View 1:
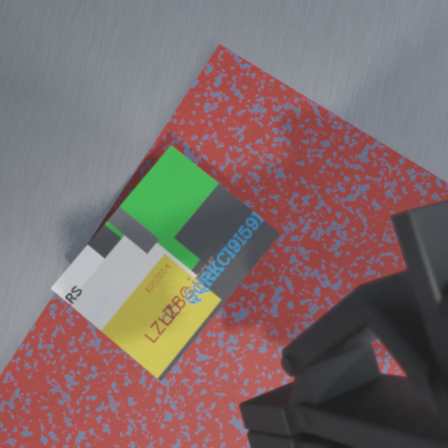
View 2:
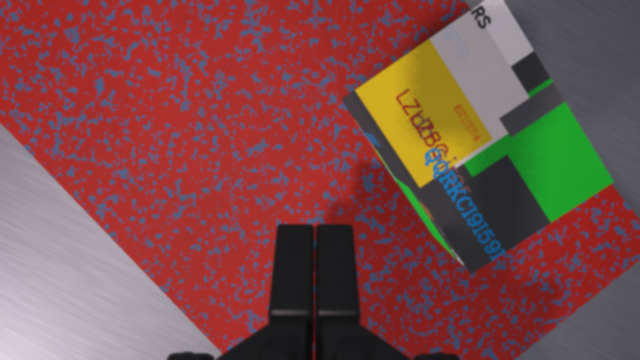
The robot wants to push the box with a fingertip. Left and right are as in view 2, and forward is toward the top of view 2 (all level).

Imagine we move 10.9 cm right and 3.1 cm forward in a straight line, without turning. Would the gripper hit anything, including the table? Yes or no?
No
